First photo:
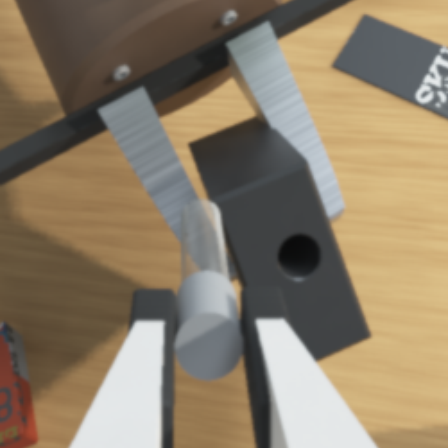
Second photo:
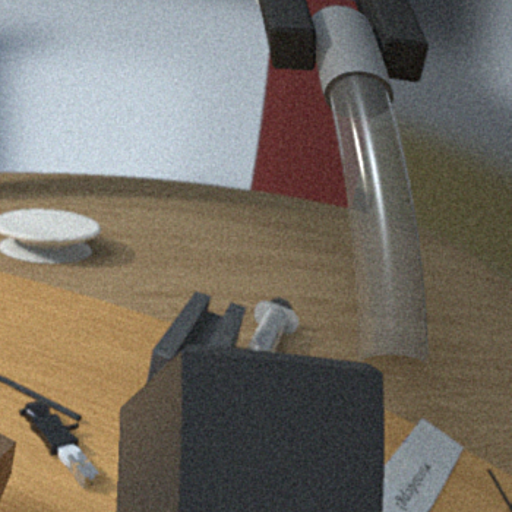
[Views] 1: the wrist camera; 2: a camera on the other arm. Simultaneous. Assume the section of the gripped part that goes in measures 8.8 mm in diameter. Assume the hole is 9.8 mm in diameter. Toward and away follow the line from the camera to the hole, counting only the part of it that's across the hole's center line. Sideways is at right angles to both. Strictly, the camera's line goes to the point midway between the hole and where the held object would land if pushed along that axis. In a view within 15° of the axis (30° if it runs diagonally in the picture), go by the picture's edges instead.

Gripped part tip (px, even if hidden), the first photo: (200, 217)
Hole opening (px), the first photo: (299, 256)
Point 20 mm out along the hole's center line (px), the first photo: (321, 291)
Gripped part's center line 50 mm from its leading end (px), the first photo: (207, 329)
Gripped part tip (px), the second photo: (393, 365)
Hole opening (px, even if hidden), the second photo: (213, 381)
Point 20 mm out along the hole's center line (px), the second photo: (206, 244)
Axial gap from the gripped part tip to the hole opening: 0.05 cm
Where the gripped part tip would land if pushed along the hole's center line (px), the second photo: (393, 369)
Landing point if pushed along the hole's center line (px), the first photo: (200, 216)
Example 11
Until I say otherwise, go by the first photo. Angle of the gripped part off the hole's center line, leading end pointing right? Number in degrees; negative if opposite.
6
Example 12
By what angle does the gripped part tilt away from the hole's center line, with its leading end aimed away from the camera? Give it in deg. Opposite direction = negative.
-1
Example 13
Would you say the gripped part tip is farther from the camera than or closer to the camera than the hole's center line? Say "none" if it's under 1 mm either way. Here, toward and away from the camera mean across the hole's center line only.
Closer
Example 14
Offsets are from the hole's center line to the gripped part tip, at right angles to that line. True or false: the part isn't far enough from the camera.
True
